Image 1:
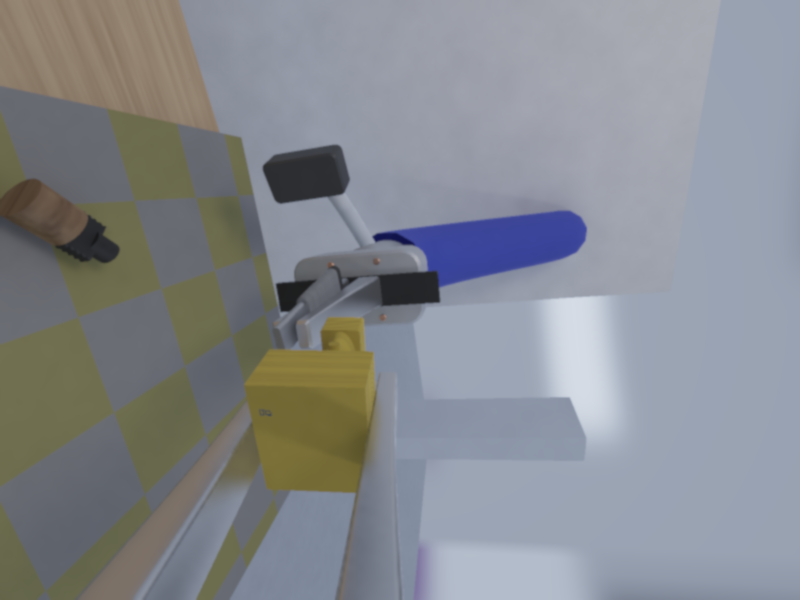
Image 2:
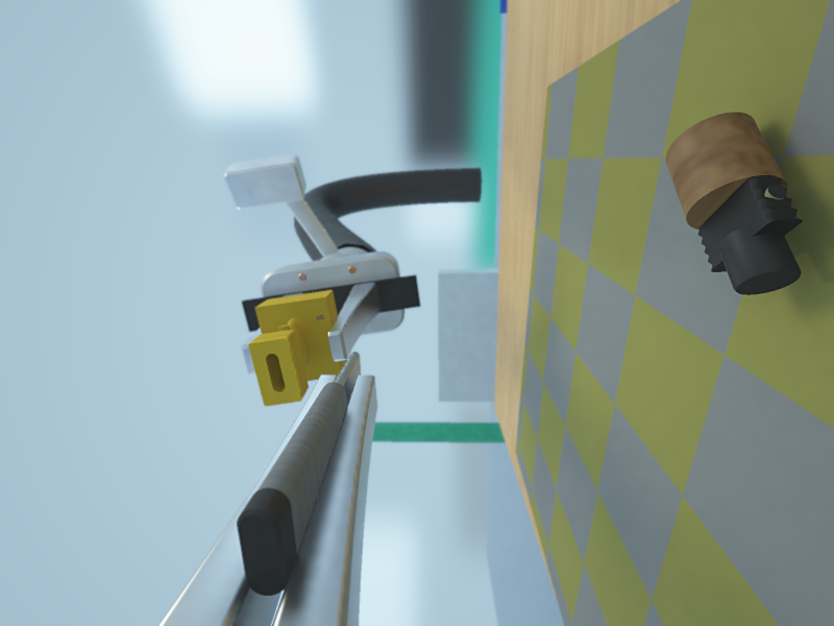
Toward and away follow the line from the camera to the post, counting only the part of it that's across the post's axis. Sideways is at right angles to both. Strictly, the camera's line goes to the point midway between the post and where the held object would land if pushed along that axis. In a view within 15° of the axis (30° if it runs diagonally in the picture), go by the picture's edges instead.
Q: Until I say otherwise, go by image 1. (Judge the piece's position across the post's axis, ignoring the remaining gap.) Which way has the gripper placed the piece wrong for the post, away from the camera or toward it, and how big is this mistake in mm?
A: Toward the camera, 20 mm.
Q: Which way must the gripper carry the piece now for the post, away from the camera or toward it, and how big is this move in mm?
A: Away from the camera, 20 mm.
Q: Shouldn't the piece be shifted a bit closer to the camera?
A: No
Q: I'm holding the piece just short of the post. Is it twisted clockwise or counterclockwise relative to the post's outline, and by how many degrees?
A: Clockwise, 7 degrees.
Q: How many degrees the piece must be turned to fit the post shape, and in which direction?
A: 7° counterclockwise
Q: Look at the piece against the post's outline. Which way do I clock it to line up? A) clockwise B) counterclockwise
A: B
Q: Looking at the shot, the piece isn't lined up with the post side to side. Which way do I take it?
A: Left
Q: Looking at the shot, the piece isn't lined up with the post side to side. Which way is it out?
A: Right
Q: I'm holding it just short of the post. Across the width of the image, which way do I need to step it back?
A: To the left.
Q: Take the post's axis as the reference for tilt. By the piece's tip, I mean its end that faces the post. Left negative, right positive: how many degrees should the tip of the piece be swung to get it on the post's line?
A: 5°
